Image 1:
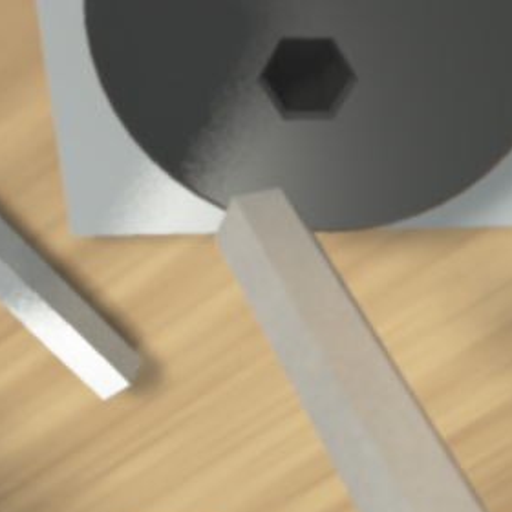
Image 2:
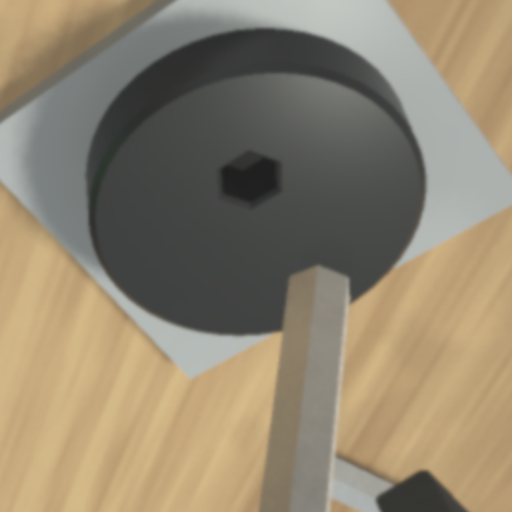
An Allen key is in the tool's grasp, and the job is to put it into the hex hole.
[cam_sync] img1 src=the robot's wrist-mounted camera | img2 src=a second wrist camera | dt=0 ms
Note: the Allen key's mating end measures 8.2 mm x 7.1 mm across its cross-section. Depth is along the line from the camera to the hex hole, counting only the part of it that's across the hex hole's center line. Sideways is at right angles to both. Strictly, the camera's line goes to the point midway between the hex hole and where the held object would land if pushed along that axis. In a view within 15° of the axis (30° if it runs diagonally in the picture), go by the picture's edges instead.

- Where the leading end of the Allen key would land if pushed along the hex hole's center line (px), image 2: [285, 162]
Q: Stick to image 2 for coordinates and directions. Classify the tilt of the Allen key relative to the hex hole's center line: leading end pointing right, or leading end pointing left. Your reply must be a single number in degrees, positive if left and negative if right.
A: -15
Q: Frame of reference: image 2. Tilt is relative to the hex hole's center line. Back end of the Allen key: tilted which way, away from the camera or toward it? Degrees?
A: Away from the camera, 5°
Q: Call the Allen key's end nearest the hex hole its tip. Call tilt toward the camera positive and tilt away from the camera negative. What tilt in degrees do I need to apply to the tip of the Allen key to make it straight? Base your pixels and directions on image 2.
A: -5°
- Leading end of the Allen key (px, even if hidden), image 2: [319, 285]
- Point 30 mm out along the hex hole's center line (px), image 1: [324, 230]
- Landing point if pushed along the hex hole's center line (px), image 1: [252, 75]
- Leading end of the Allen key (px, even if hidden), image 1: [258, 225]
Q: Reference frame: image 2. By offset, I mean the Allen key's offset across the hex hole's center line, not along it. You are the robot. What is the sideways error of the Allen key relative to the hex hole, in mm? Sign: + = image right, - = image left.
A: +5.6 mm
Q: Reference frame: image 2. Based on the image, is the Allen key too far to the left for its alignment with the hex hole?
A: No
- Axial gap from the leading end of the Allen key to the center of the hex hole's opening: 29.7 mm
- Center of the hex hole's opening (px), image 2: [249, 180]
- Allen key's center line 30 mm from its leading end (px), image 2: [298, 471]
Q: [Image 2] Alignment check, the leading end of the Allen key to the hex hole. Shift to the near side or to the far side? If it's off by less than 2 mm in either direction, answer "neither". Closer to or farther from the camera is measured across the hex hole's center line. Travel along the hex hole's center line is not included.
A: neither
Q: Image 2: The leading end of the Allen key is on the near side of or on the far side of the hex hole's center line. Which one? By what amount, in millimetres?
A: Near side, 1.5 mm
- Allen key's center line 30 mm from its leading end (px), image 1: [379, 435]
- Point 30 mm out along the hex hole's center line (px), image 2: [278, 305]
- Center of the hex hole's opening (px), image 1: [307, 79]
